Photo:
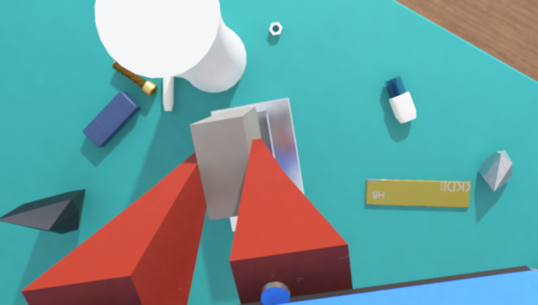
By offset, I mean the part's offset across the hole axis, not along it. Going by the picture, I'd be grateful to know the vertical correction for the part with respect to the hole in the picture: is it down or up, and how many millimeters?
Down, 1.6 mm
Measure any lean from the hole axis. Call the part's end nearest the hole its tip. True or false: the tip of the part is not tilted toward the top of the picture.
False
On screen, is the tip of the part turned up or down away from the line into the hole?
up
